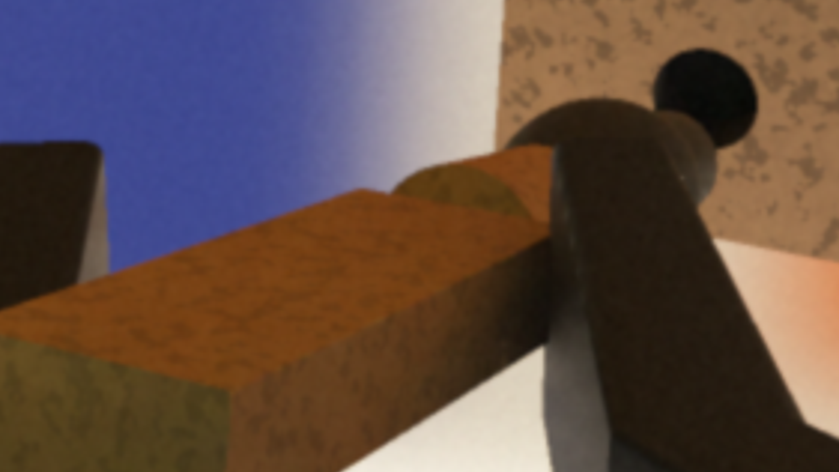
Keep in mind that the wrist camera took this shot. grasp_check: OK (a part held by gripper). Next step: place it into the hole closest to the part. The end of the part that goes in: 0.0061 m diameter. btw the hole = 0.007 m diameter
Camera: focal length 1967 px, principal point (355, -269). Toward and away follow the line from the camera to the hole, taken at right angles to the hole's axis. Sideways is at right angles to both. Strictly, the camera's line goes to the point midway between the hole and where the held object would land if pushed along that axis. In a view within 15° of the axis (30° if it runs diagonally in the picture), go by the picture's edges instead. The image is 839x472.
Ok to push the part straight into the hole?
No. Tilt the part's rear end 11° to the right and 9° away from the viewer, pivoting on its tip. Then push it straight in.
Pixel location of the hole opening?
(704, 99)
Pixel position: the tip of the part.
(673, 159)
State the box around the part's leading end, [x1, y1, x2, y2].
[633, 117, 713, 201]
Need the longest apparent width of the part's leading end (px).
86 px
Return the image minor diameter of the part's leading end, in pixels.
78 px
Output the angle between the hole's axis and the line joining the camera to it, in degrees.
22°
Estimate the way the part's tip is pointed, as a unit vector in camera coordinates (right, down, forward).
[0.44, 0.06, 0.90]
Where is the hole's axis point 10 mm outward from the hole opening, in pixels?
(675, 155)
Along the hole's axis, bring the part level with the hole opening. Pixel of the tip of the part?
(704, 99)
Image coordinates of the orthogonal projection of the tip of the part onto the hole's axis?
(673, 159)
